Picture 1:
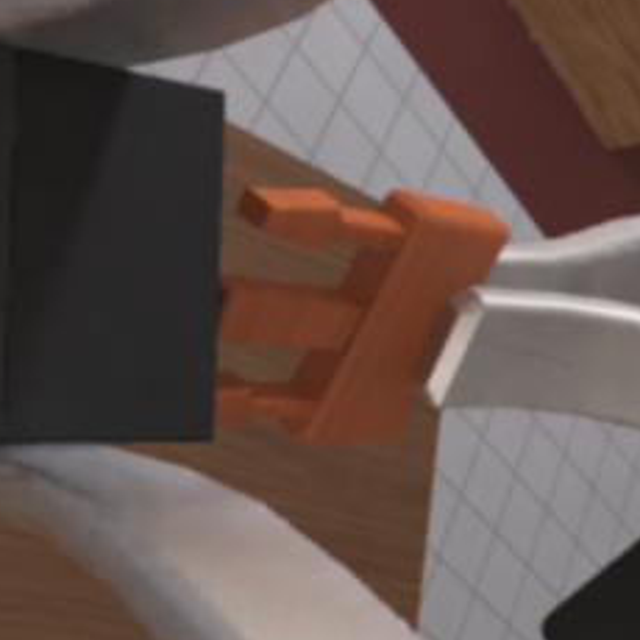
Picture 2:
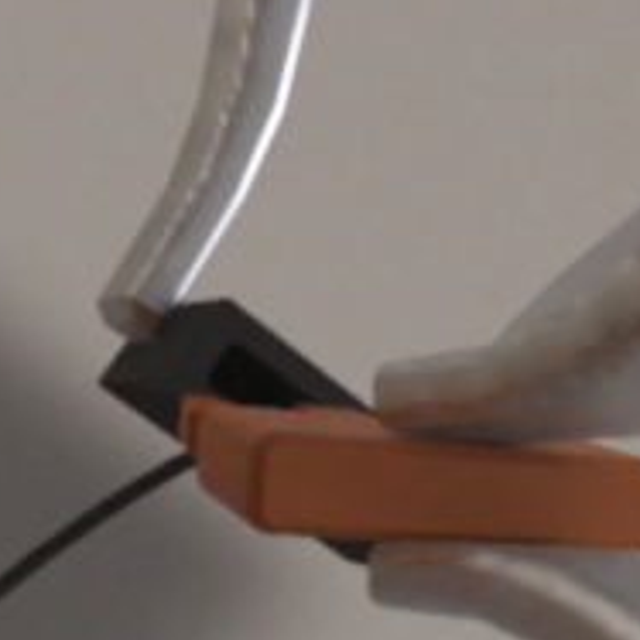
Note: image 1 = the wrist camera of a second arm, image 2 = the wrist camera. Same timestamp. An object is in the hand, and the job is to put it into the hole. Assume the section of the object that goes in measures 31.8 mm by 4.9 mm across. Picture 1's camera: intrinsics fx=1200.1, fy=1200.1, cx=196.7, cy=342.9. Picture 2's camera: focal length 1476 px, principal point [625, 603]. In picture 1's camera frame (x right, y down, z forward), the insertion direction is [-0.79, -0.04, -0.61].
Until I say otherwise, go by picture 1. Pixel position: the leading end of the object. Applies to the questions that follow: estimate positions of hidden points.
[207, 306]
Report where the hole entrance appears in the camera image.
[187, 267]
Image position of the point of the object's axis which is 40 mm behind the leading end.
[413, 325]
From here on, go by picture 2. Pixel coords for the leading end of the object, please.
[319, 429]
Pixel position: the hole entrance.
[339, 451]
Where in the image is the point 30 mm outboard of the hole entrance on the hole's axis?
[457, 468]
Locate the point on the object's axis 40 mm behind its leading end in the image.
[454, 488]
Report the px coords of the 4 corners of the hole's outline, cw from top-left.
[232, 337], [463, 514], [437, 555], [202, 381]
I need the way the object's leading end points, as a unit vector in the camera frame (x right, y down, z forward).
[-0.46, -0.22, 0.86]
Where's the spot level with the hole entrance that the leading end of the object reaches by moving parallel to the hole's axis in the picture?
[309, 428]
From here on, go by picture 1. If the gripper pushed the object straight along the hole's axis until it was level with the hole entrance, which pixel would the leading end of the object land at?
[186, 304]
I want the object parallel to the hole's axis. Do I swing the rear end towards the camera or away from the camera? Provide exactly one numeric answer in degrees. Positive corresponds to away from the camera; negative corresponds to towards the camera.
-6.1
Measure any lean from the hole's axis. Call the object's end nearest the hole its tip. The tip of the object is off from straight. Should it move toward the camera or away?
away
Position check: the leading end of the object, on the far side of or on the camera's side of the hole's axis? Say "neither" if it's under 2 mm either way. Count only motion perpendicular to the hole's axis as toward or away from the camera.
neither
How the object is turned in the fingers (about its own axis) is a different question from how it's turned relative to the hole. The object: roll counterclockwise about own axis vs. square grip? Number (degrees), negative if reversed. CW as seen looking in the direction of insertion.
-0.6
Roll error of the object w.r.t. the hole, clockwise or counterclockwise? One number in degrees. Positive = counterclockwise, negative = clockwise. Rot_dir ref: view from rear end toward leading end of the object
31.9
